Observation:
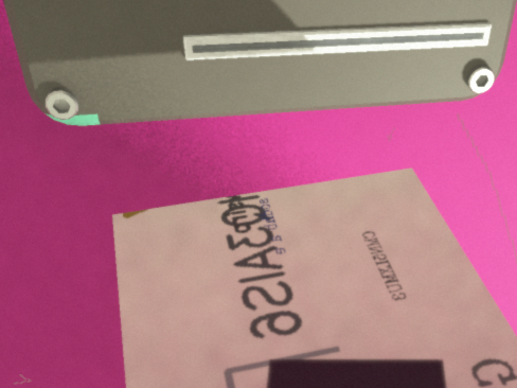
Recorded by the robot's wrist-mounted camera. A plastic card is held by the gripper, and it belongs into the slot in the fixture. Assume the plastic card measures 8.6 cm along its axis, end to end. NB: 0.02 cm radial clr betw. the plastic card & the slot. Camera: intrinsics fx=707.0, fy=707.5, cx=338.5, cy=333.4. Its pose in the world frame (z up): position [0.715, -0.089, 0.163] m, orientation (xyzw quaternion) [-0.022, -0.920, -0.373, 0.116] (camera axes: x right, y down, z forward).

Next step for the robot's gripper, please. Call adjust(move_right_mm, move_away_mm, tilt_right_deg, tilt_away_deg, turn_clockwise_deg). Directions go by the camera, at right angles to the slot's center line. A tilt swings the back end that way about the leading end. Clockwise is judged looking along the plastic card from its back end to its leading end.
adjust(23.0, -11.0, -1, -2, 3)
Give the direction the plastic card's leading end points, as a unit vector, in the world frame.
[0.03, -0.02, -1.00]
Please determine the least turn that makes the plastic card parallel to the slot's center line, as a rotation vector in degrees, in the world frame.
[1, 2, 0]
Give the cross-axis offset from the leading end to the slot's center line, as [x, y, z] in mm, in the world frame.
[-17.2, -18.8, 0.0]
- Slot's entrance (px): [344, 42]
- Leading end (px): [267, 191]
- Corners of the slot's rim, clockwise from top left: [197, 45], [479, 32], [478, 39], [198, 52]
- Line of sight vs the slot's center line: 26°
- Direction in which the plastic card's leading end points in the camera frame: [-0.26, -0.69, 0.67]
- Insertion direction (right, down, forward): [-0.23, -0.68, 0.70]
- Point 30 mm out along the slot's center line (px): [390, 120]
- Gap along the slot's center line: 18 mm
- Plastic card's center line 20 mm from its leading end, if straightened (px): [288, 260]
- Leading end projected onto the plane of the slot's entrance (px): [253, 143]
